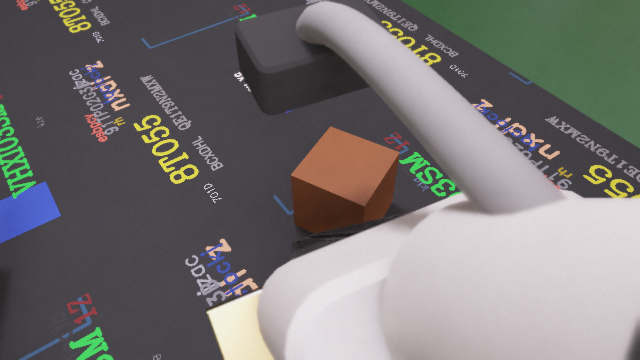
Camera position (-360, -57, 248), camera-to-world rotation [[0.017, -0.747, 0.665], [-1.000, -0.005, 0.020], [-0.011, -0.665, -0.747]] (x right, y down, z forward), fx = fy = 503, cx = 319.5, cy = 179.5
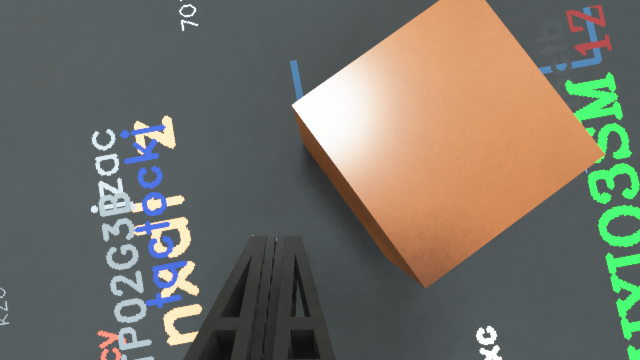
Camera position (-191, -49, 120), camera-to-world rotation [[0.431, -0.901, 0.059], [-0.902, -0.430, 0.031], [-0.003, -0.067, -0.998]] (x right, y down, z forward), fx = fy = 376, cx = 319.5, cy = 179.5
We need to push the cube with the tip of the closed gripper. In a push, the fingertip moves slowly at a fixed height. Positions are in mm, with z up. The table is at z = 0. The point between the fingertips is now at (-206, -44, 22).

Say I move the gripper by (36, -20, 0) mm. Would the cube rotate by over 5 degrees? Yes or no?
No
